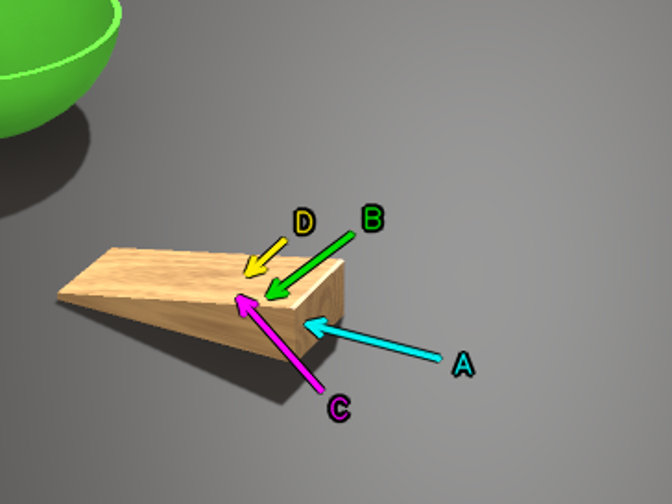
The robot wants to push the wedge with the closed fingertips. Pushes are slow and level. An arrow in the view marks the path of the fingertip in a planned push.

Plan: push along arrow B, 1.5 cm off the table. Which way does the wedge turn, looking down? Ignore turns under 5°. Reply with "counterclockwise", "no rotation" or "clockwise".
clockwise

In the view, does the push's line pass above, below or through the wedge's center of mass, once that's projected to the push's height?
Below it

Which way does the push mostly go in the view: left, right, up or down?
left

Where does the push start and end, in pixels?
From [351, 234] to [269, 296]
